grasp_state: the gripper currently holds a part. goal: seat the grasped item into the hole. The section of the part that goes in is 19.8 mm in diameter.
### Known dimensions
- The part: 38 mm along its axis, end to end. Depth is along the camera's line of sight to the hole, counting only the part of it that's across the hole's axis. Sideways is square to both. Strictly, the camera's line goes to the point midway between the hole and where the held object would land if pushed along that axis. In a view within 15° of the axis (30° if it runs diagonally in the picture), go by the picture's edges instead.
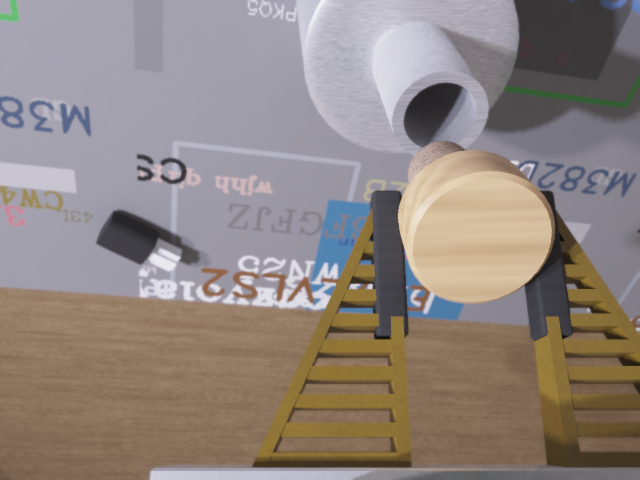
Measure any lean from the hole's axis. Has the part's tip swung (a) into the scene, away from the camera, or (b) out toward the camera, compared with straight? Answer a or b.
a
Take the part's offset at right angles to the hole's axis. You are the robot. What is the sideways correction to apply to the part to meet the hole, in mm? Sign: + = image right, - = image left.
+5.7 mm
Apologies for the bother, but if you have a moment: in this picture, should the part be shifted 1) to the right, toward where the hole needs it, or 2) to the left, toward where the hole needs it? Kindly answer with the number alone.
1
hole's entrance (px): [440, 117]
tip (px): [440, 172]
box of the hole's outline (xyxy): [403, 82, 476, 149]
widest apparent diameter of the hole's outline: 76 px
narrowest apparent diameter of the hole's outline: 63 px
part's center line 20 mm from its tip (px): [459, 204]
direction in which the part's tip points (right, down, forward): [-0.02, -0.45, 0.89]
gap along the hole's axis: 23.2 mm
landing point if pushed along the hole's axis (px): [421, 127]
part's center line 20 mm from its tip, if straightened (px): [461, 221]
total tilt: 12.5°
